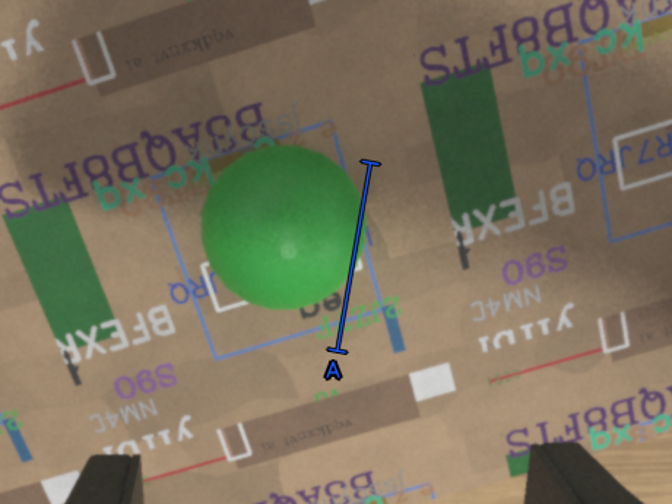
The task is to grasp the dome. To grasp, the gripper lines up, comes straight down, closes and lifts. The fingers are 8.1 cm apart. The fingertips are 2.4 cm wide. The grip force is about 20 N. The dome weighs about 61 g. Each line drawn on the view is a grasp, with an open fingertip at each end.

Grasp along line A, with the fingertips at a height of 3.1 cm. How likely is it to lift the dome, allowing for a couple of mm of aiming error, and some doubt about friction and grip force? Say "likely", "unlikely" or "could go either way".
unlikely
